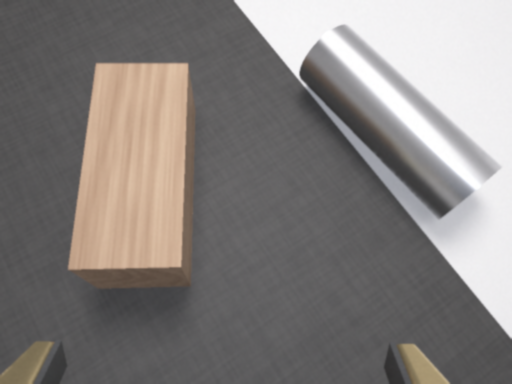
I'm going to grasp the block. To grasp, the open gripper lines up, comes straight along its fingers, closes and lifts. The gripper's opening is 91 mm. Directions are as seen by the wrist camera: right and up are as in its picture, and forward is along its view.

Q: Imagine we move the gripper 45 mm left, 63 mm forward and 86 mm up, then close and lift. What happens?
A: The fingers miss it, and close on air.

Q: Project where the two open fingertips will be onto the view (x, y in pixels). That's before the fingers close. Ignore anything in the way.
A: [24, 94] and [239, 100]

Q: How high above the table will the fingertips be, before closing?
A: 56 mm

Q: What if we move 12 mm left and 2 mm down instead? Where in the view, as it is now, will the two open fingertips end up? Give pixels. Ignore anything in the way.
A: [23, 360] and [345, 361]

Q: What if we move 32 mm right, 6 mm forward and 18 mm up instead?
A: [183, 284] and [486, 287]
